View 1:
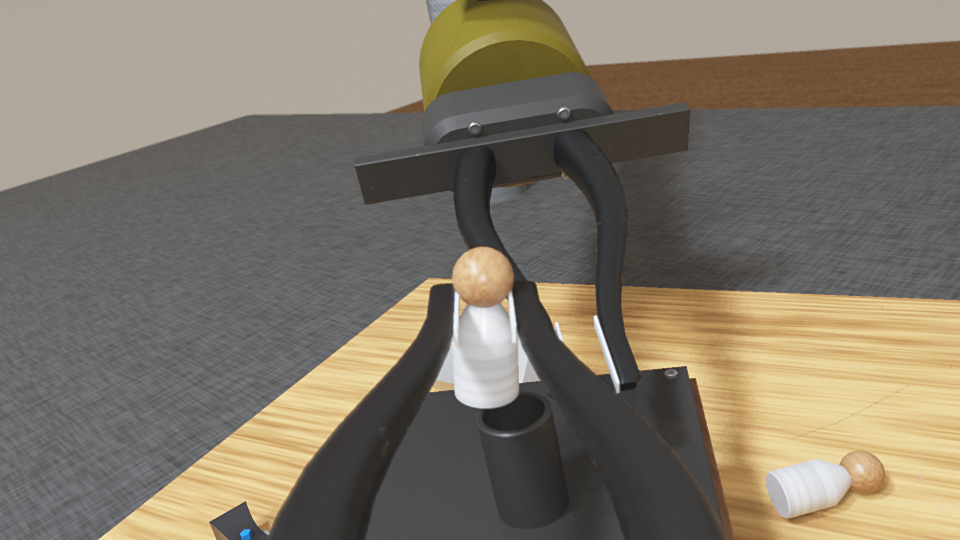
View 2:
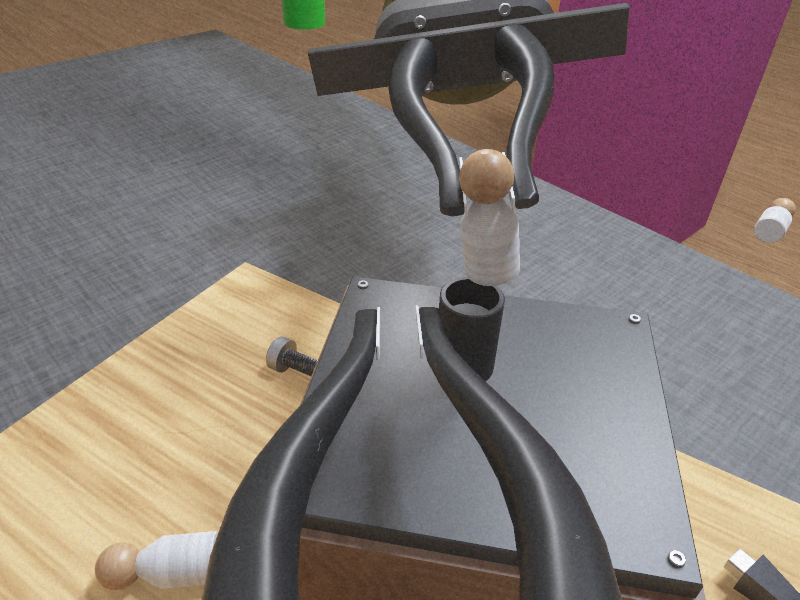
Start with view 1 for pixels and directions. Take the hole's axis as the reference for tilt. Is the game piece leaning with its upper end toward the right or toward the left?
Its upper end is leaning toward the right.
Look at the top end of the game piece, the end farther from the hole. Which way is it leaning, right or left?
Right
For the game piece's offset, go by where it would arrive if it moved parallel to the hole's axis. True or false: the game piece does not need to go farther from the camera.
False
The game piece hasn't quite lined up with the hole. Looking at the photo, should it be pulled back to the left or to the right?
It should be pulled back to the right.
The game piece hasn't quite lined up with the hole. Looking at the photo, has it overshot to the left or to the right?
It has overshot to the left.
